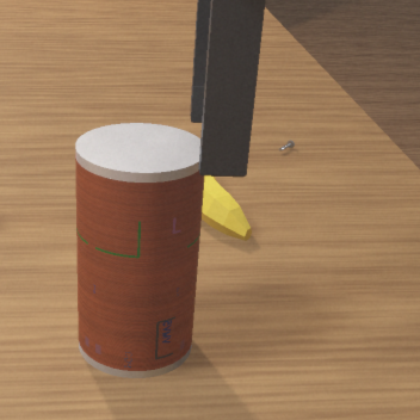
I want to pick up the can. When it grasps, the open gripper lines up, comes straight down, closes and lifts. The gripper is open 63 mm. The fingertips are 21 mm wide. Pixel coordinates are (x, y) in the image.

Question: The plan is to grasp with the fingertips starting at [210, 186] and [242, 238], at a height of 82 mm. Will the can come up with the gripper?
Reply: No
